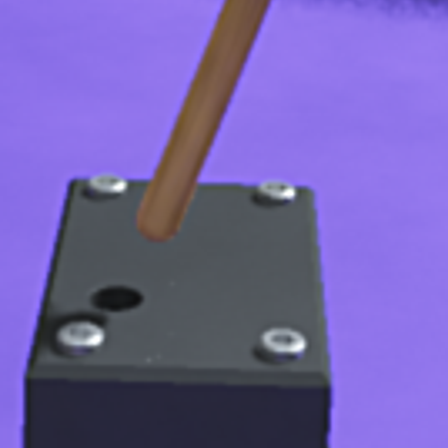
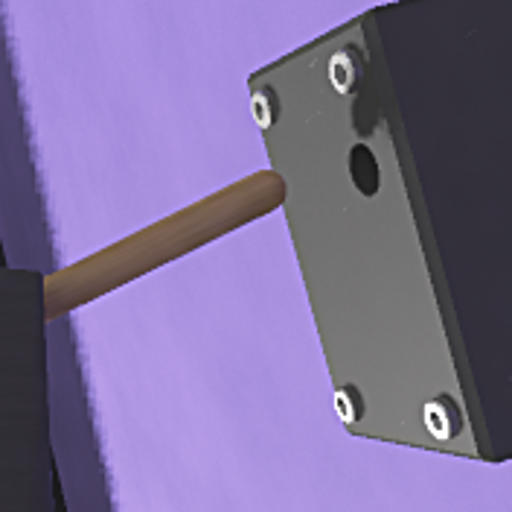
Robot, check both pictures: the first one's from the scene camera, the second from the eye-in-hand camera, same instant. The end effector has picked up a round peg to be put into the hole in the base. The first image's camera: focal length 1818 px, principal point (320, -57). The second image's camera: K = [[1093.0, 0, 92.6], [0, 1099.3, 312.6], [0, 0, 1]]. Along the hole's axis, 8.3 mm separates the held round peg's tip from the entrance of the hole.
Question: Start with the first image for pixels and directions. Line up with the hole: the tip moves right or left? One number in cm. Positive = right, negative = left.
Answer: -0.38
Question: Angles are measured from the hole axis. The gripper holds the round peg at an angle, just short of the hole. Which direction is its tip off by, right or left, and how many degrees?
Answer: Left, 20 degrees
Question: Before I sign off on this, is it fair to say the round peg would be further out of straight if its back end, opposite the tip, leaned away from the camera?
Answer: Yes
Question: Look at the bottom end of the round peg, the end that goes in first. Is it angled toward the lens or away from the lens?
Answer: toward
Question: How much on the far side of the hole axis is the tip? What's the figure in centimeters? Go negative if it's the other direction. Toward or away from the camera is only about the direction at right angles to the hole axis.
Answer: -0.15
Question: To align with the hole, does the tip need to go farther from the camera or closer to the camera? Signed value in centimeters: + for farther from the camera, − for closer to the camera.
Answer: +0.15
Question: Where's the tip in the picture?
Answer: (150, 239)
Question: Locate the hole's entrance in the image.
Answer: (115, 298)
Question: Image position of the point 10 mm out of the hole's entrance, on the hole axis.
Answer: (117, 219)
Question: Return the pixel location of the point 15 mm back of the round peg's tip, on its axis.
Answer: (199, 120)
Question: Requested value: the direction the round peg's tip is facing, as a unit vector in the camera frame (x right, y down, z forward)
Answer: [-0.38, 0.92, 0.08]
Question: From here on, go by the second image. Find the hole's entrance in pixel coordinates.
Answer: (363, 169)
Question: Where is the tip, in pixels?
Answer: (284, 181)
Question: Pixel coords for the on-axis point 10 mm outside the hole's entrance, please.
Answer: (289, 192)
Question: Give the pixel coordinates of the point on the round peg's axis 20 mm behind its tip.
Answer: (133, 256)
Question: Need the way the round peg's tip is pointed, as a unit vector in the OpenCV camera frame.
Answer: [0.89, -0.44, -0.09]
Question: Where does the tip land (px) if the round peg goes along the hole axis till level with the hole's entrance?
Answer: (344, 163)
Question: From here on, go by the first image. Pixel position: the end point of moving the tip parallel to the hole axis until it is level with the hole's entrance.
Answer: (147, 304)
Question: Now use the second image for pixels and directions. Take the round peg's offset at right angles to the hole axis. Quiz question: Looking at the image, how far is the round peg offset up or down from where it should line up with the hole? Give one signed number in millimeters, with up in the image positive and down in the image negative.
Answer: +1.4 mm
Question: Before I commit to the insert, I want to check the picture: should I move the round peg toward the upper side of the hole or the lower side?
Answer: Move it toward the lower side in the picture.
